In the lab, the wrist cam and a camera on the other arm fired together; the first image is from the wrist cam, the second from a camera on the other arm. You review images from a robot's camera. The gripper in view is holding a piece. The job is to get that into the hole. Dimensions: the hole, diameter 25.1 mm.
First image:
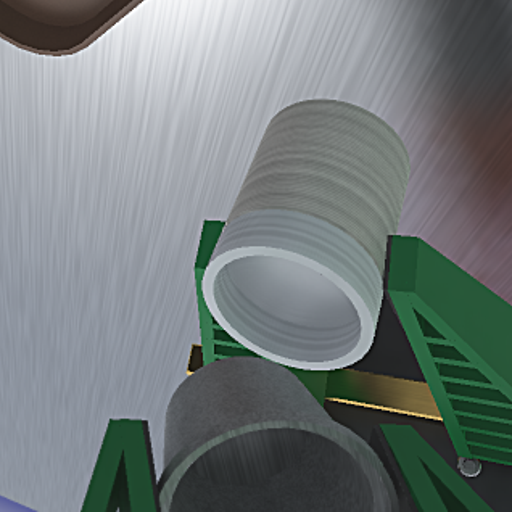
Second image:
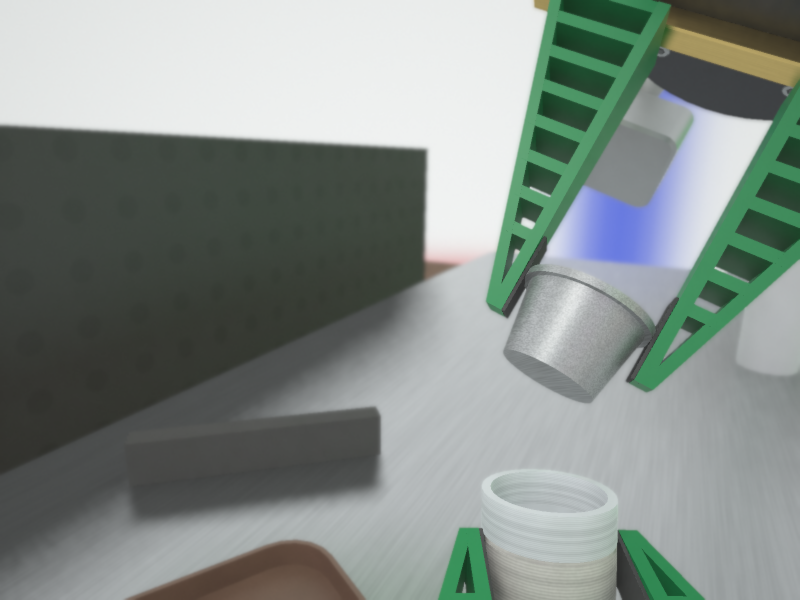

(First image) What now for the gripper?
Tilt the piece's tail end 24° to the left and 26° further from the camera, pivoting on its leading end. Shift the piece 0.0012 m to the right and 0.0027 m further from the camera. Then push it straight in.
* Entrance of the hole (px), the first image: (284, 310)
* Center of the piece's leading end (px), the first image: (239, 422)
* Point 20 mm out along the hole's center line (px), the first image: (252, 408)
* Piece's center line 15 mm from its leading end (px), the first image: (265, 497)
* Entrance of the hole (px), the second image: (547, 490)
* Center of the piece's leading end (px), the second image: (546, 376)
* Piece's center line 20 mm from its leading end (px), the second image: (587, 304)
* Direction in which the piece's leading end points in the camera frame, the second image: [-0.54, 0.82, -0.19]
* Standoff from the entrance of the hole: 0.0249 m
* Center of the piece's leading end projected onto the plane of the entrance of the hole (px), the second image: (544, 485)
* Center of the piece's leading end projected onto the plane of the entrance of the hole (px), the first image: (280, 297)
